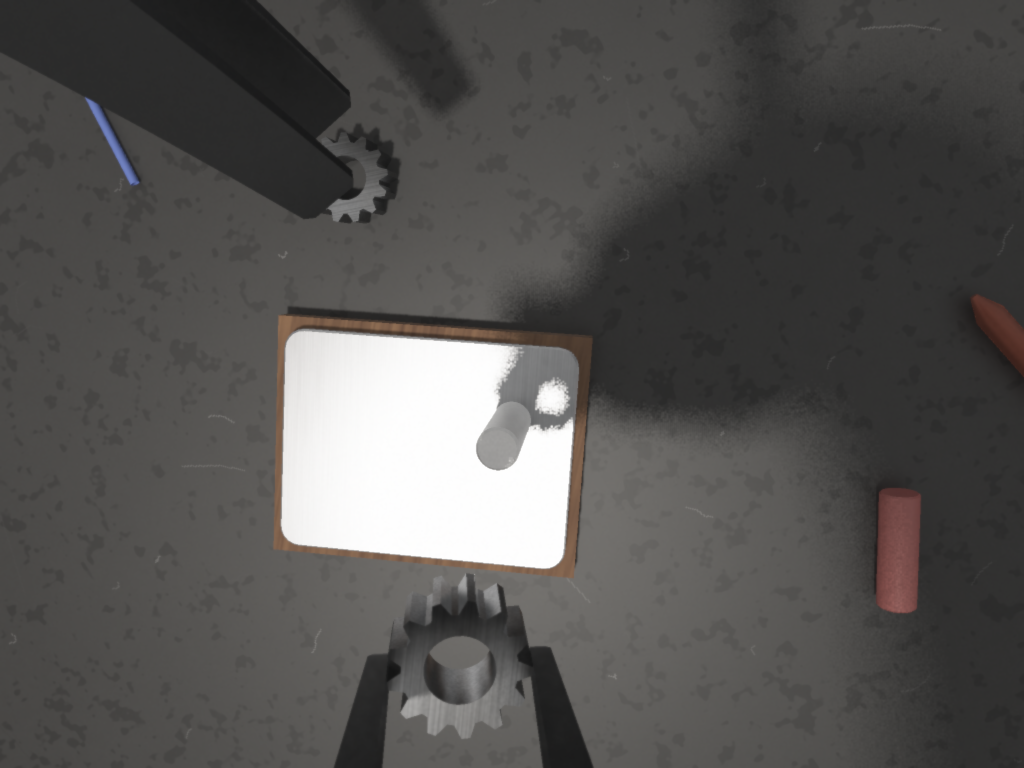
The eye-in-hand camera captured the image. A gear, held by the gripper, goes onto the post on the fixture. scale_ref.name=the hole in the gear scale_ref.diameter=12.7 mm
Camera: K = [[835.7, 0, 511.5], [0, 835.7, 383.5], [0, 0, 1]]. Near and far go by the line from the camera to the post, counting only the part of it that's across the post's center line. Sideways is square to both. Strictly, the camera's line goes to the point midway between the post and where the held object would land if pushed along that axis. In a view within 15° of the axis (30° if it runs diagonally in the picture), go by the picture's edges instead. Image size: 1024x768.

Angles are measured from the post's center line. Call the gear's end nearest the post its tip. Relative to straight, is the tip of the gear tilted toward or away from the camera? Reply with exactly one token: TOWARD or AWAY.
AWAY

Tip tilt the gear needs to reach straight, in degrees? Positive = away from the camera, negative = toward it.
-4°

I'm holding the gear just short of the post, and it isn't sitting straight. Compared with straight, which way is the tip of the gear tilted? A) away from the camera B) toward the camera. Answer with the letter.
A

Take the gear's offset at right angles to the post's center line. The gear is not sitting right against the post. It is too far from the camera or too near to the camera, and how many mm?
Too far from the camera, by 22 mm.

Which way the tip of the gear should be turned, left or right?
It should be turned to the right.

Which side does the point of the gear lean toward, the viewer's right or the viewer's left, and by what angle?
The viewer's left, 9°

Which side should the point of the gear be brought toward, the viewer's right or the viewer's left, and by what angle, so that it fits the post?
The viewer's right, 9°
